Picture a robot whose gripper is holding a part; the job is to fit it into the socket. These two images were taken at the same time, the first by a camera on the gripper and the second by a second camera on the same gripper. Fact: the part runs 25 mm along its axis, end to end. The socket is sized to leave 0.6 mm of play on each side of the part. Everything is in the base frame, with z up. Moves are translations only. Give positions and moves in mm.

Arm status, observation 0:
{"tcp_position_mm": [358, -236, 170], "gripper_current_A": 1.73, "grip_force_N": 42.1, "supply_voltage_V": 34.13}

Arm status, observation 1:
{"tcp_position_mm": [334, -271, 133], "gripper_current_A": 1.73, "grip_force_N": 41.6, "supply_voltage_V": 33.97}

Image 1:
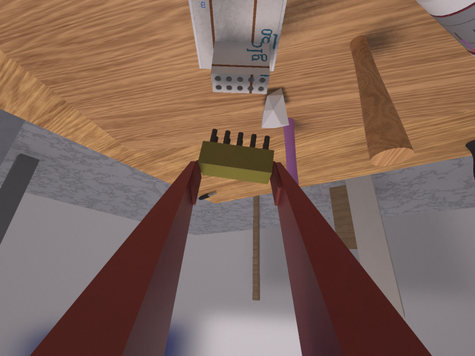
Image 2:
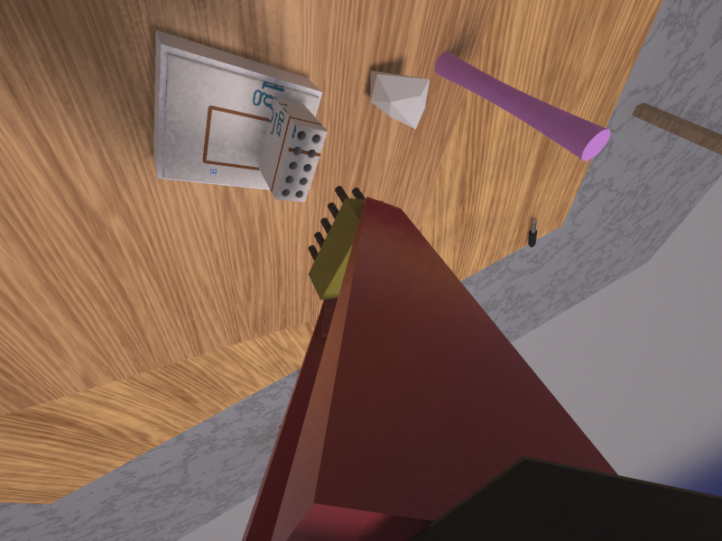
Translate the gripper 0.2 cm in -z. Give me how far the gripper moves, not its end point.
[0, 0, -2]
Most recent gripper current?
1.73 A
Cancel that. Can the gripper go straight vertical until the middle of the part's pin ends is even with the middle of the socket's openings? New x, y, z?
[334, -271, 83]
